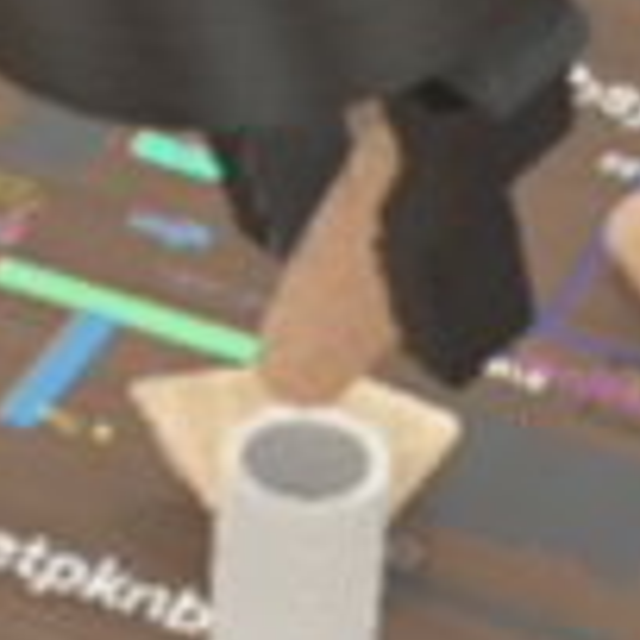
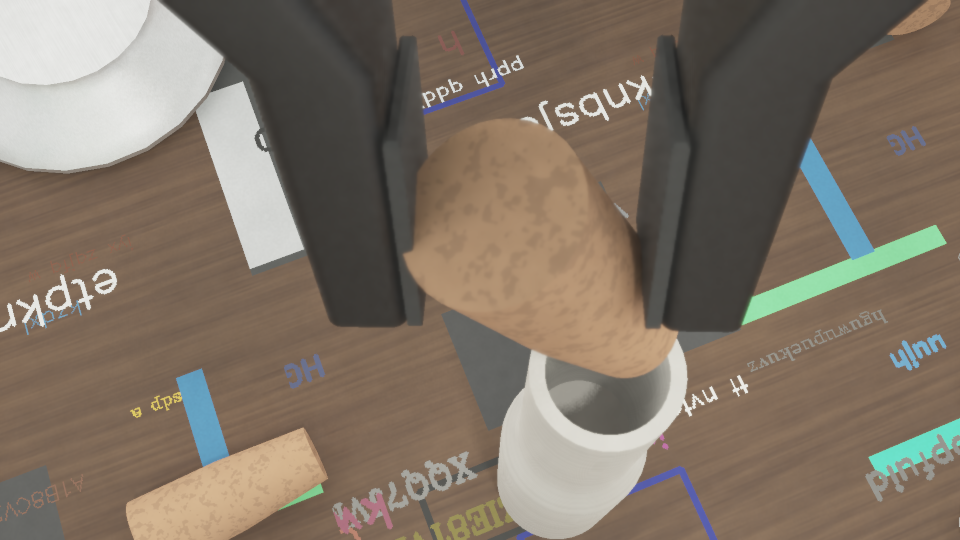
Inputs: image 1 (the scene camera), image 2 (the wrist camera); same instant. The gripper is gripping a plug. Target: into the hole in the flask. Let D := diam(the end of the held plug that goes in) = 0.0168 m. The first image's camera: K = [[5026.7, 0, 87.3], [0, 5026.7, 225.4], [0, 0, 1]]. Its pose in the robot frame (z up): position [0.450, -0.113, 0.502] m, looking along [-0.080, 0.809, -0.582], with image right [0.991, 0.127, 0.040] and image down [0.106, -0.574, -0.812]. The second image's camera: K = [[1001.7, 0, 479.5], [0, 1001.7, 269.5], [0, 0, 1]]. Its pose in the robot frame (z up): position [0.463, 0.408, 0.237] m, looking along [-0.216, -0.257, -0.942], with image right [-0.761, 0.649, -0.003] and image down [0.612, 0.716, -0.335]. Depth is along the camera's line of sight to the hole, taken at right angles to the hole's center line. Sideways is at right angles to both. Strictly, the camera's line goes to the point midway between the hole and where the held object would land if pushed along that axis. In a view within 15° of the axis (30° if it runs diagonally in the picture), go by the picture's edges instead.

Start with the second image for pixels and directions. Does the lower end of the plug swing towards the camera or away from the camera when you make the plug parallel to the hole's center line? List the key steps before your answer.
Lower end at (626, 325)
30 mm back along its center line: (536, 251)
If it were straight, that would be at (669, 235)
The difference has a component of 60.3 px towards the camera
At about 9.79 px/mm, that's 60.3 / 9.79 = 6.2 mm
Its back end leans asin(6.2 / 30) = 12° that way, so its lower end points away from the camera
Final answer: Towards

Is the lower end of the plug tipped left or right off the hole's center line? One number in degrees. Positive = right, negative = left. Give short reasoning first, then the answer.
Lower end at (626, 325)
30 mm back along its center line: (536, 251)
If it were straight, that would be at (669, 235)
The difference has a component of 112.6 px left
At about 10.55 px/mm, that's 112.6 / 10.55 = 10.7 mm
Its back end leans asin(10.7 / 30) = 21° that way, so its lower end points right
Final answer: 21
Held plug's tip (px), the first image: (299, 368)
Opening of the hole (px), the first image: (306, 458)
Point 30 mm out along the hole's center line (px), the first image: (322, 269)
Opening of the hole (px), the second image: (607, 372)
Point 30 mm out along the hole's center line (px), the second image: (640, 305)
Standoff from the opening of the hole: 15.2 mm
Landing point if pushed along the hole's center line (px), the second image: (611, 357)
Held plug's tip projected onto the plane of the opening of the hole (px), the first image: (291, 463)

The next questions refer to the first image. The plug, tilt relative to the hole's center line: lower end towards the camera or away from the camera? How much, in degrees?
16° away

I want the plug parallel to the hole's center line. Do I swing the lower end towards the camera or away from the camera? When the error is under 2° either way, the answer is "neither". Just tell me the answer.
Towards

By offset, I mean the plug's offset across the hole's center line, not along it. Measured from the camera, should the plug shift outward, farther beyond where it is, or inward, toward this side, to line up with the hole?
Outward

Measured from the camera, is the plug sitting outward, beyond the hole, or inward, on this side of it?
Inward

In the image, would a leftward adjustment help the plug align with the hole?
No

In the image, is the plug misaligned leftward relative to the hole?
Yes
